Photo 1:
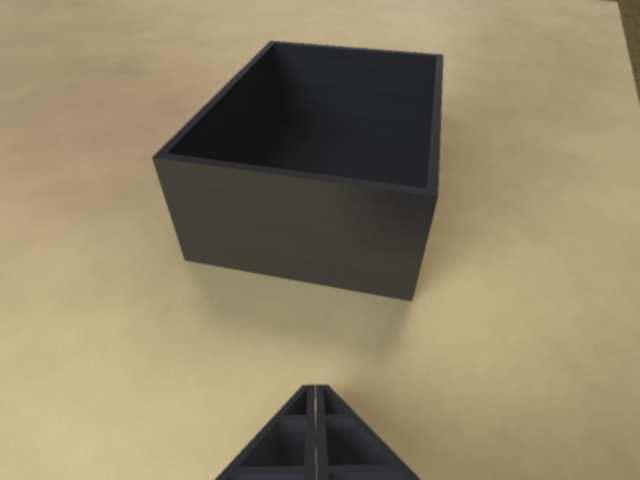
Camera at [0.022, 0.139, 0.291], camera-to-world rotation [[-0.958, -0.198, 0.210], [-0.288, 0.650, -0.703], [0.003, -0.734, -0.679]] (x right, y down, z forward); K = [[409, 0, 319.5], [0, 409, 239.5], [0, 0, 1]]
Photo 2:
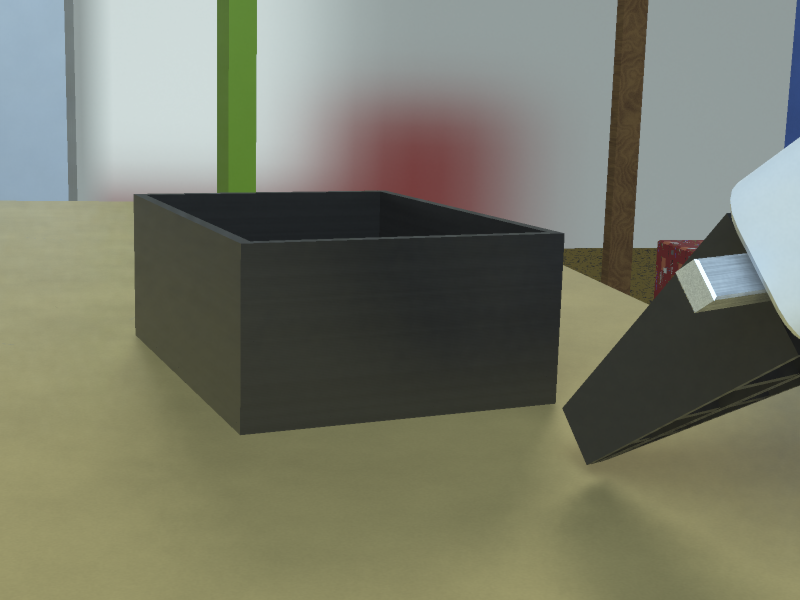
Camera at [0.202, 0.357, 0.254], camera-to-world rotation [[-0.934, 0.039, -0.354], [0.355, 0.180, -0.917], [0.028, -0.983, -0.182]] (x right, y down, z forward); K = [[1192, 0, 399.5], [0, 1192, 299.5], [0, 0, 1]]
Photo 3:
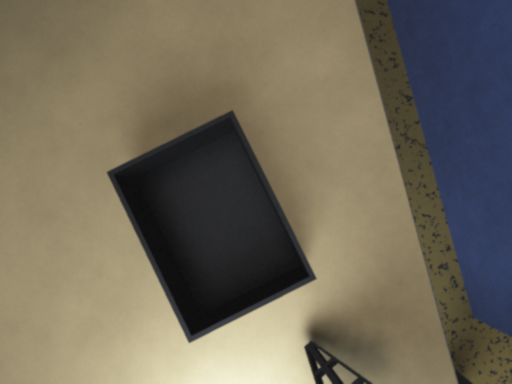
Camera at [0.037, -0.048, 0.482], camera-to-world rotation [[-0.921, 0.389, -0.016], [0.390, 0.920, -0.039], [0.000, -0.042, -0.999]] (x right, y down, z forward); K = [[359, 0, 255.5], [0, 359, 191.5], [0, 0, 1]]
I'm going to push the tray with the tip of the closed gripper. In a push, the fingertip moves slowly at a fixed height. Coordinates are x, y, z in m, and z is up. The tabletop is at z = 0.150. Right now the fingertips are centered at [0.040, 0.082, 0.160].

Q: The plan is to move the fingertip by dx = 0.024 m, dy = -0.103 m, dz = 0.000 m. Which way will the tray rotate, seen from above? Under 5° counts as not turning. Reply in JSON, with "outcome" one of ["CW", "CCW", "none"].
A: {"outcome": "none"}

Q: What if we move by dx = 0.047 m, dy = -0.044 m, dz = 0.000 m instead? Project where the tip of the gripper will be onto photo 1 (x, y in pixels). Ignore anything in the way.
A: [241, 280]
